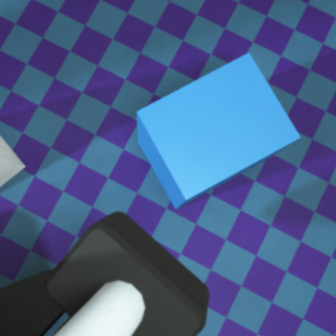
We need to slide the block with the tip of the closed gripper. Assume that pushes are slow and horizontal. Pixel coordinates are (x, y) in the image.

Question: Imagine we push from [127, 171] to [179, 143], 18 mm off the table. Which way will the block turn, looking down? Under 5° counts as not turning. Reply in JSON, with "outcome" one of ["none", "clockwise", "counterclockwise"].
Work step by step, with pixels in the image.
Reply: In the image, it goes mostly right.
The center of mass is at [208, 139]. Projected to the push's height, it's at [203, 146].
The push's line passes above the center of mass.
Pushing right, above the center of mass, turns it clockwise.
Answer: {"outcome": "clockwise"}
